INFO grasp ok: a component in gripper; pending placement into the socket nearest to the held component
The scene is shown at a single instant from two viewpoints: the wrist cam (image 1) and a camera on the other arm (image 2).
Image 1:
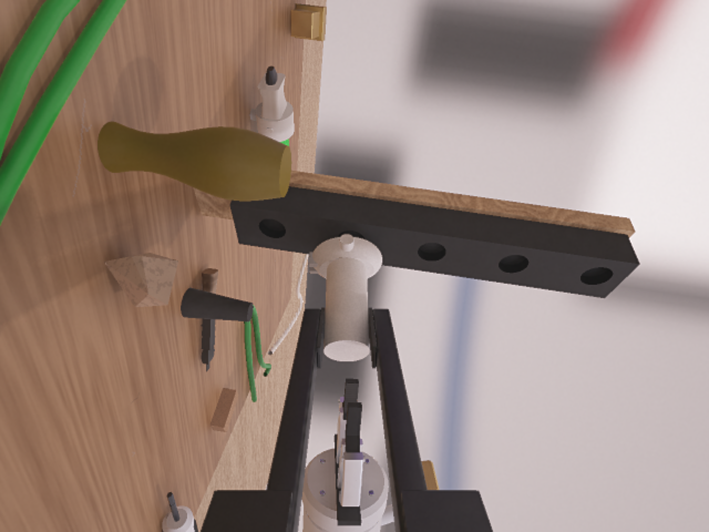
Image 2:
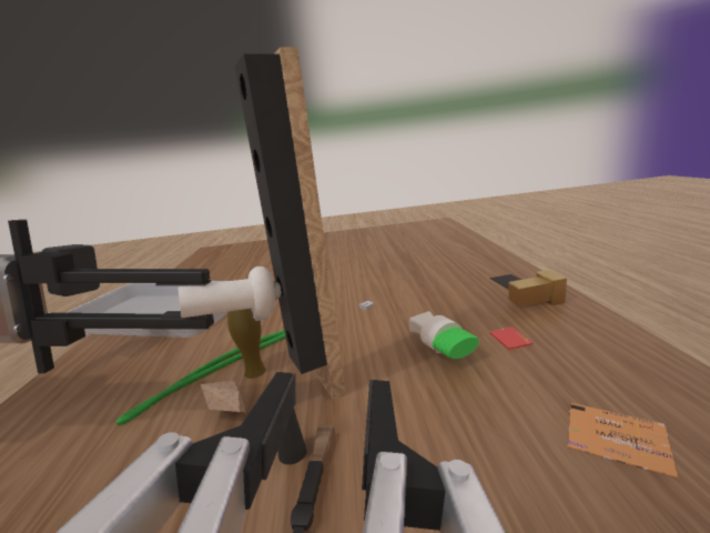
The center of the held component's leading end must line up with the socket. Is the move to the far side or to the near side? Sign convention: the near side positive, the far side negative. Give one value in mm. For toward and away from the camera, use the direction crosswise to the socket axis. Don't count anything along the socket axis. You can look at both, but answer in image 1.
1
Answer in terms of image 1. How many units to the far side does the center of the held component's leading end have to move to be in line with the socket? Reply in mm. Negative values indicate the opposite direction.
-1
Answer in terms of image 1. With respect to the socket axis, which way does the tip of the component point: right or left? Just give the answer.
left
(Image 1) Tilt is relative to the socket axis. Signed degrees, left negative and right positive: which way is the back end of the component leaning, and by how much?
+8°
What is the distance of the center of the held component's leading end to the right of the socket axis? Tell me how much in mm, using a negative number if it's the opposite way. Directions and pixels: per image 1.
-2
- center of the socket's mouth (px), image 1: [351, 240]
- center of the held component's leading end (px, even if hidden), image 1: [346, 242]
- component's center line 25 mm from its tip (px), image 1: [346, 278]
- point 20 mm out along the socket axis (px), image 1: [346, 268]
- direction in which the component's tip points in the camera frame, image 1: [0.00, -0.79, 0.62]
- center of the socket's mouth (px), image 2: [279, 286]
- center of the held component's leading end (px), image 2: [279, 289]
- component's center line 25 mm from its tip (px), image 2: [243, 294]
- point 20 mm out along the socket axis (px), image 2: [252, 293]
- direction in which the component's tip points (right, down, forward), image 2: [0.90, -0.10, 0.43]
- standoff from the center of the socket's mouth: 1 mm
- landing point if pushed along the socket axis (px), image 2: [280, 289]
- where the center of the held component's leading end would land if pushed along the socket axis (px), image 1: [347, 240]
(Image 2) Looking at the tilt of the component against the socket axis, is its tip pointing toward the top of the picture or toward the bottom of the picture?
down
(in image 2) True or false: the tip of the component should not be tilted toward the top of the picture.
False
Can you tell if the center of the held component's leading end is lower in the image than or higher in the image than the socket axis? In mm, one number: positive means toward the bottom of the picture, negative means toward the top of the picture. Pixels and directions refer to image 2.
2
